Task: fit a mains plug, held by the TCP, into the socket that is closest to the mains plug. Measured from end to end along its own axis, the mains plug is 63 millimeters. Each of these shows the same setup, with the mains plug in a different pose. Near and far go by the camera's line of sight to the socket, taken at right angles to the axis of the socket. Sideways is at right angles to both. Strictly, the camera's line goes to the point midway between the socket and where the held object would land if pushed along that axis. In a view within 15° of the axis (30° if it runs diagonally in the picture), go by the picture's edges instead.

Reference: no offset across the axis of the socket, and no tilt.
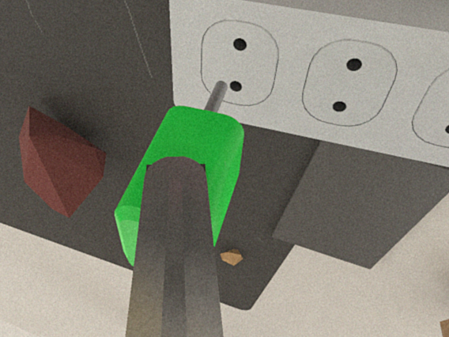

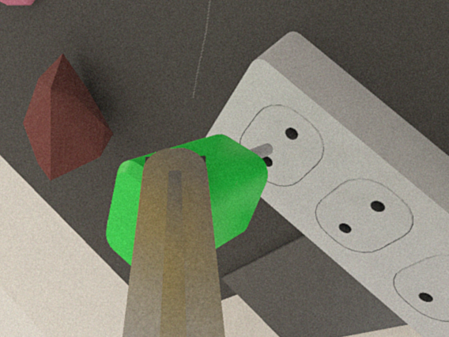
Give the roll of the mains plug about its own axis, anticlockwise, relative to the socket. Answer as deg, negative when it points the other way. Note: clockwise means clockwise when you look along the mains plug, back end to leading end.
19
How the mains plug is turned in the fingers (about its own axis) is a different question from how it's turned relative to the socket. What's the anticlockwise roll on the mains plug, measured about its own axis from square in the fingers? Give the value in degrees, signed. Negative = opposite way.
1
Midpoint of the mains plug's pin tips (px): [259, 170]
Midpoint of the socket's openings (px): [278, 148]
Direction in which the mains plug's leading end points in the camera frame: [0.64, -0.29, 0.71]
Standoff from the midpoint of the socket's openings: 16 mm
